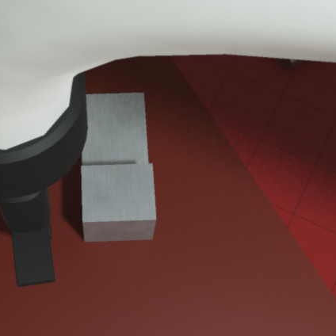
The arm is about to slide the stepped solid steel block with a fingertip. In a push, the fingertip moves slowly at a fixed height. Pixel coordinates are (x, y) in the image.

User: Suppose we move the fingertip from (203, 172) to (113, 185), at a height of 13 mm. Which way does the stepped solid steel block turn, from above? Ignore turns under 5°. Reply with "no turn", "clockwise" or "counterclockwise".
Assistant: no turn
